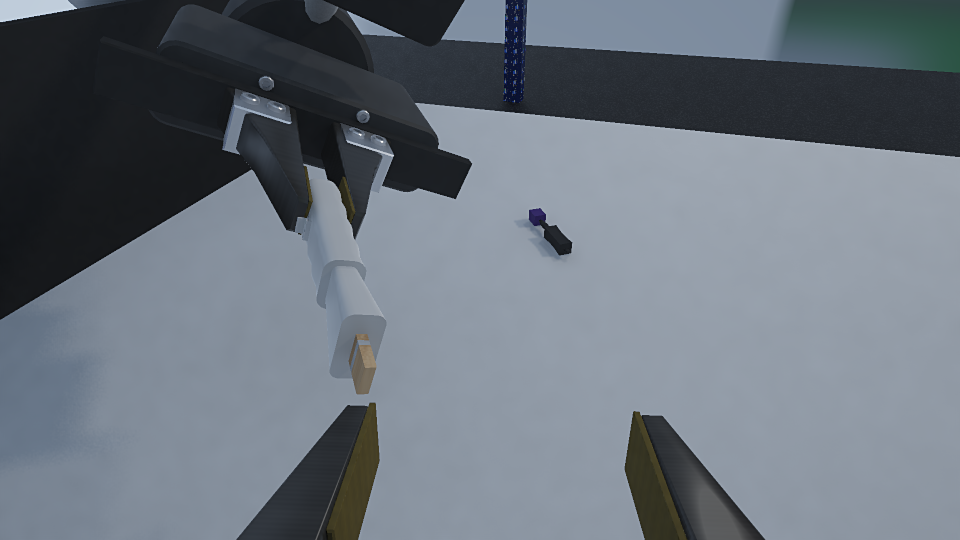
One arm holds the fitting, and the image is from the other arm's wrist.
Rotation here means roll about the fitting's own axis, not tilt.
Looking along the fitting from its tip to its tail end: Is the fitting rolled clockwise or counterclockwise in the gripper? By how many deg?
7° counterclockwise
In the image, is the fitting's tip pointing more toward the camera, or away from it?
Toward
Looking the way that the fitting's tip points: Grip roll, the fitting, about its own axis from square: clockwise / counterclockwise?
Clockwise
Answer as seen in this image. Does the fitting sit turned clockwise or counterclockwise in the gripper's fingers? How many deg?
7° counterclockwise
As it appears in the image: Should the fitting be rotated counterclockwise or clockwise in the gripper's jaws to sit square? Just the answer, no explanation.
Clockwise
